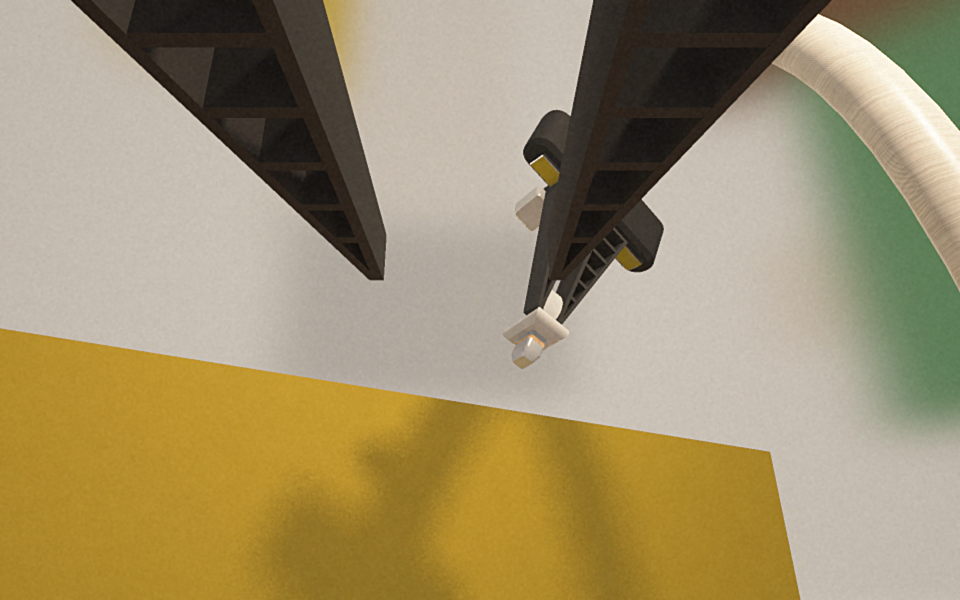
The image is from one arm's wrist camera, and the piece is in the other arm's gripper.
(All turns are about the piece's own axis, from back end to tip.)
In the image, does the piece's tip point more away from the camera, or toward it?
Toward

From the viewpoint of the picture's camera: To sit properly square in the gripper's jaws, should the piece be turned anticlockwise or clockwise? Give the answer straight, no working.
Clockwise

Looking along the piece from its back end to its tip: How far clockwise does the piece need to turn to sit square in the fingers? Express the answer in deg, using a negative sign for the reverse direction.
-8
